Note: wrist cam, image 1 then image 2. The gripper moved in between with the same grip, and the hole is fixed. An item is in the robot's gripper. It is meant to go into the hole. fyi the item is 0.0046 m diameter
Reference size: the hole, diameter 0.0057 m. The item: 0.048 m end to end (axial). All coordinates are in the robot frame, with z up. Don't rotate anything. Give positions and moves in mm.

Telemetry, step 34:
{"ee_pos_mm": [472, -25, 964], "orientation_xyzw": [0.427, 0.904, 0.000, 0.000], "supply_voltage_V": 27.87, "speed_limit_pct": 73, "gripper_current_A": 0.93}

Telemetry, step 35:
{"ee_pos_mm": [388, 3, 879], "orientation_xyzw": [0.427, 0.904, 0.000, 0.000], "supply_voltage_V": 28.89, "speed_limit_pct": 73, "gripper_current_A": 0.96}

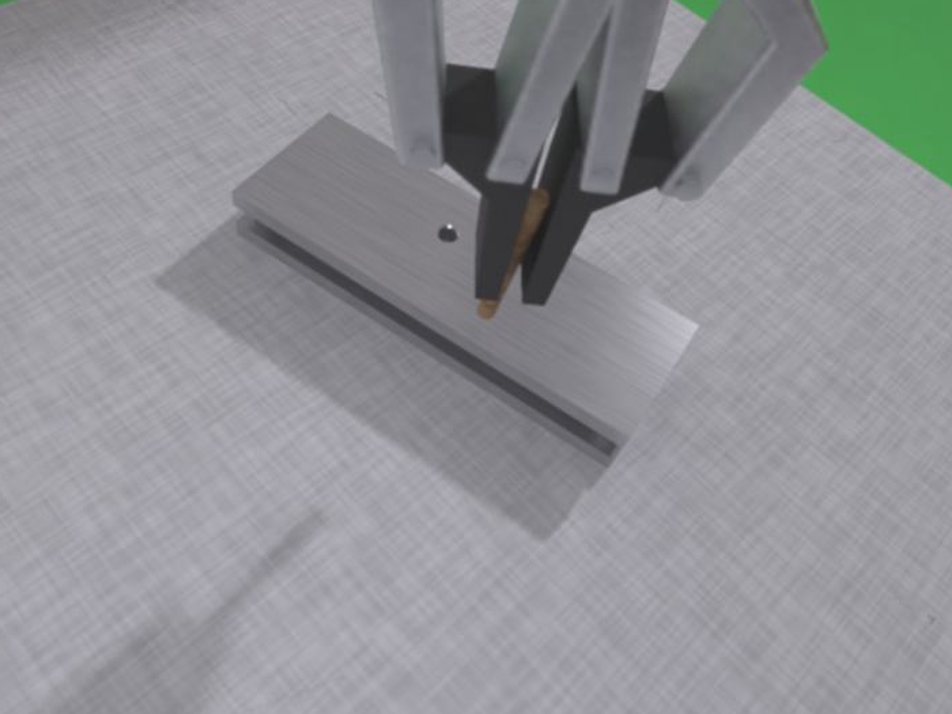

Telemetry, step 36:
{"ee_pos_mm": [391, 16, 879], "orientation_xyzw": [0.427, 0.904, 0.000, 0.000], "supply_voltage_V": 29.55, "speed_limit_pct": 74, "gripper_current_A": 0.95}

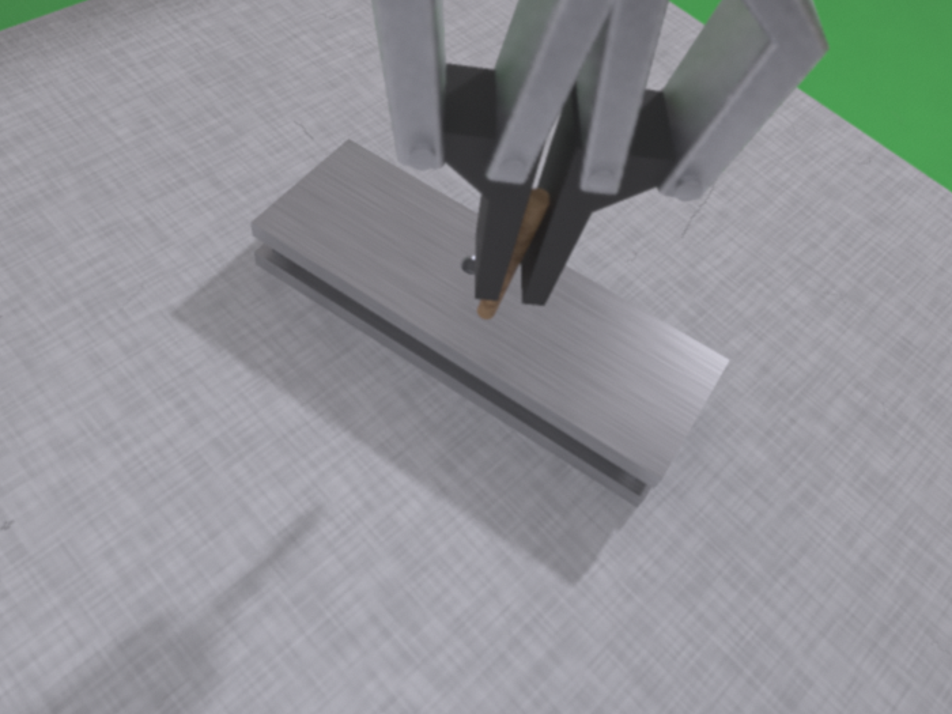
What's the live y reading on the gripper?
16
